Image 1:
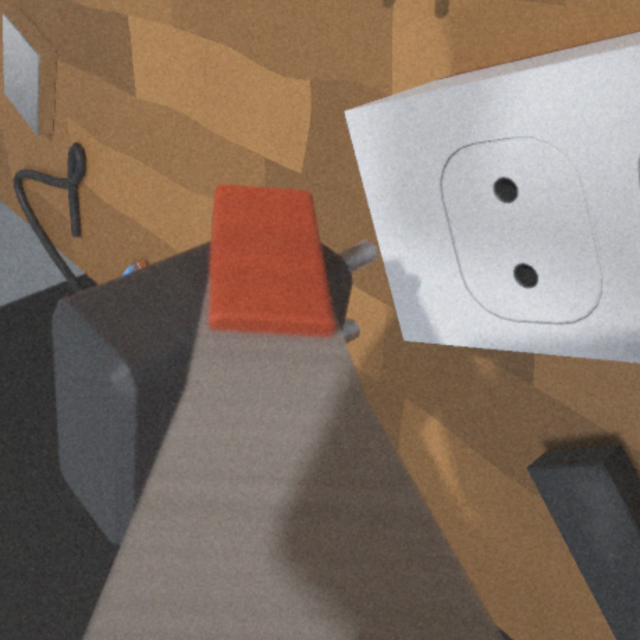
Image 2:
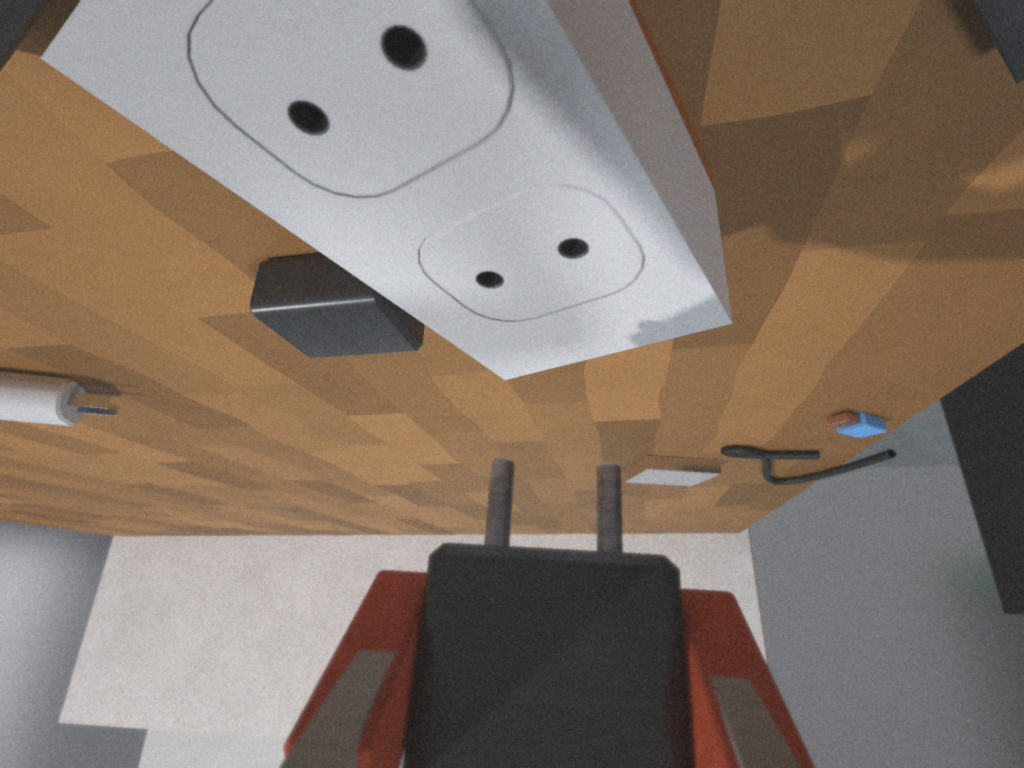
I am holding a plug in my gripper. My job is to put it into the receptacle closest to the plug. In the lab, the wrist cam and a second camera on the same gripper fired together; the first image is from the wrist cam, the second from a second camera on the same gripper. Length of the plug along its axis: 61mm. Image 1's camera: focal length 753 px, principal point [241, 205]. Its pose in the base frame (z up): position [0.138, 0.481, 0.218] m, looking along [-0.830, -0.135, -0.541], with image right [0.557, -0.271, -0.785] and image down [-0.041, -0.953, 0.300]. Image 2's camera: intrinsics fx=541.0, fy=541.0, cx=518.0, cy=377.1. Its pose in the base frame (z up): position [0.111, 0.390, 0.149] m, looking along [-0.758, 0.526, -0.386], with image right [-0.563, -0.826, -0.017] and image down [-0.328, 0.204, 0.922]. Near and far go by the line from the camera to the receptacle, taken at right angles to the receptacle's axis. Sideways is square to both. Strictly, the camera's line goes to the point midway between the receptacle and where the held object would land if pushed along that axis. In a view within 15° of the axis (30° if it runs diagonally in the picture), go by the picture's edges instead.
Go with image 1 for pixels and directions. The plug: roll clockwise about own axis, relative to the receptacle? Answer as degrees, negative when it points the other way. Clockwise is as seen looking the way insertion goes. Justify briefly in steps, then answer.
Across its tip, its midline runs from [353, 284] to [369, 295]
Matched to the receptacle, that would run from [353, 289] to [369, 290]
So it's rolled about 31° clockwise
So: 31
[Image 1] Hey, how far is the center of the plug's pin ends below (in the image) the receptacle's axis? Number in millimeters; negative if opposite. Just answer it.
-5.9
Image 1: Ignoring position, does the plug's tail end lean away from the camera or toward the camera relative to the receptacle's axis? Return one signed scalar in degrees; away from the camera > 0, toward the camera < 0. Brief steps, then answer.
If it were straight, the plug would be seen about 47° from end-on
It's seen about 49° from end-on
Its tail end leans 49 - 47 = 2° away from the camera, so its tip points toward the camera
So: 2
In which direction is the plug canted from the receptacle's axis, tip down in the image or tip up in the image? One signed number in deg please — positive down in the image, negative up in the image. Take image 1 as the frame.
2
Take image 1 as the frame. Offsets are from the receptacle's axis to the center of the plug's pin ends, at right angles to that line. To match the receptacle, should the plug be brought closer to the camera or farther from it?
Closer
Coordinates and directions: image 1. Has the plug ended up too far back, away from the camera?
Yes
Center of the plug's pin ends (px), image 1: [361, 290]
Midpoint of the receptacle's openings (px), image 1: [515, 233]
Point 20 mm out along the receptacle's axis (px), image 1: [462, 266]
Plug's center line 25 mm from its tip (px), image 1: [266, 339]
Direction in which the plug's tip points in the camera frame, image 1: [0.76, -0.28, 0.58]
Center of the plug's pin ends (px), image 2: [555, 462]
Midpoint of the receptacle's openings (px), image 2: [529, 265]
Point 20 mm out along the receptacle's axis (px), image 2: [523, 356]
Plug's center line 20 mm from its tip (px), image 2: [551, 580]
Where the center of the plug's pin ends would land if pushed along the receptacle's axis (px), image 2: [561, 300]
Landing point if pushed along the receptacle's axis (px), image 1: [461, 232]
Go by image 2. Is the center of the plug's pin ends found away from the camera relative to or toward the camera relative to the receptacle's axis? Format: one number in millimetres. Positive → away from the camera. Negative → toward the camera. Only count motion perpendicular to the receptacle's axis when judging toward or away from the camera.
11.3
